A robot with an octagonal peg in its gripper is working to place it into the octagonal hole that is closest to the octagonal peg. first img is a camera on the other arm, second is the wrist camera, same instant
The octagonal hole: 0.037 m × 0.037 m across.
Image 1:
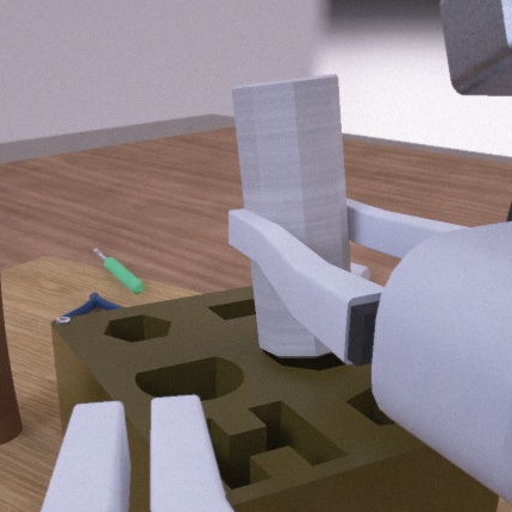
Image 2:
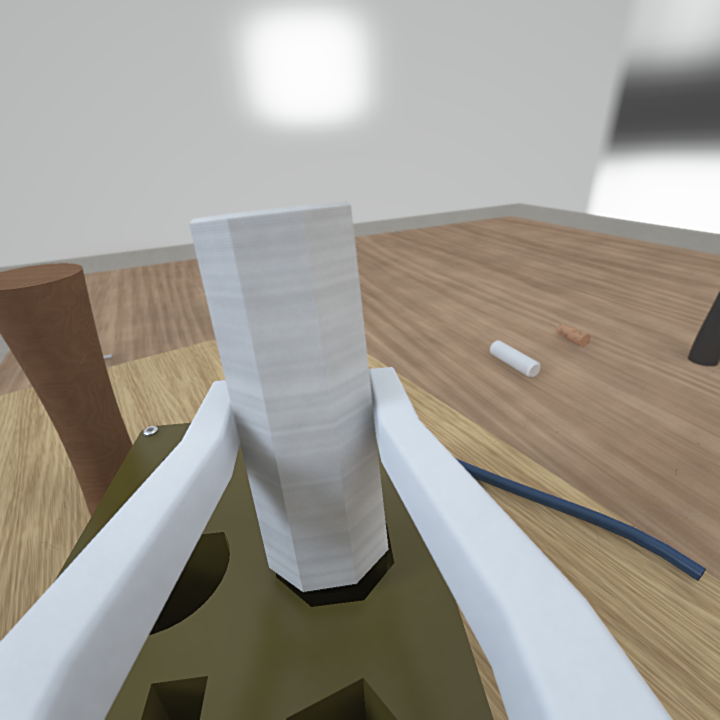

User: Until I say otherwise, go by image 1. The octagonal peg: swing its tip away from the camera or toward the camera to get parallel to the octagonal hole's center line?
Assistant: away
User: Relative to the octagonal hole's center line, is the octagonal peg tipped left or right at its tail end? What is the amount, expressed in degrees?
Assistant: 7.4 degrees left
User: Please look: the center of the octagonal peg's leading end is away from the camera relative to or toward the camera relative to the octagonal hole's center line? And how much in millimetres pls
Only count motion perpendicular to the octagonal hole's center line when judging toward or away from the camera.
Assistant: 1 mm toward
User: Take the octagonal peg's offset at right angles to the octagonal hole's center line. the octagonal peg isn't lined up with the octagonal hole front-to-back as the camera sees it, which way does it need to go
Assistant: back, away from the camera
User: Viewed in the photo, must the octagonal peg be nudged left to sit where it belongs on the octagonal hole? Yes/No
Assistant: No
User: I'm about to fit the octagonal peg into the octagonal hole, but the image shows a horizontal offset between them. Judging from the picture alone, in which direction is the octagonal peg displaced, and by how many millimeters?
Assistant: Left, 1 mm.
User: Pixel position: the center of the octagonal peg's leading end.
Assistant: (307, 343)
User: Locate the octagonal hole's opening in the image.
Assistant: (310, 349)
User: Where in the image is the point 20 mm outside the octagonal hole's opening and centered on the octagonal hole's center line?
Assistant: (313, 304)
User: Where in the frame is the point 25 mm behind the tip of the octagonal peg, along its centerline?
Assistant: (302, 284)
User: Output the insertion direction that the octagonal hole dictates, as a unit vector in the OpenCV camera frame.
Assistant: [-0.01, 0.90, 0.44]
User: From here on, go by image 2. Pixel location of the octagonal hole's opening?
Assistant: (334, 548)
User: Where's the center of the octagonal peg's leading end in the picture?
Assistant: (329, 542)
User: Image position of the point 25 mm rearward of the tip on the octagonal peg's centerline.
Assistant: (318, 477)
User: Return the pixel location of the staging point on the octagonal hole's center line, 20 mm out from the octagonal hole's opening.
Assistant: (330, 504)
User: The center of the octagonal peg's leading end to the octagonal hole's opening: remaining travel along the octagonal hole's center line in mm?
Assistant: 3 mm
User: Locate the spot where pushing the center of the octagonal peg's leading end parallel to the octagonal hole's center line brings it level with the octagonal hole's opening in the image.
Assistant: (329, 549)
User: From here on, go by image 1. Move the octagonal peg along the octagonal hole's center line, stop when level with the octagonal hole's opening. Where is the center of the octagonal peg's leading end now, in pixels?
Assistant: (307, 350)
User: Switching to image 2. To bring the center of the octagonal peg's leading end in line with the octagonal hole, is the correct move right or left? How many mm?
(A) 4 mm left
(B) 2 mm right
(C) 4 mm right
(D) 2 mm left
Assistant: B
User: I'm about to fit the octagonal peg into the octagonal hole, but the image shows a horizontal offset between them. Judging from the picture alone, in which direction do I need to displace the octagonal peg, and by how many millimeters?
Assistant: Right, 2 mm.
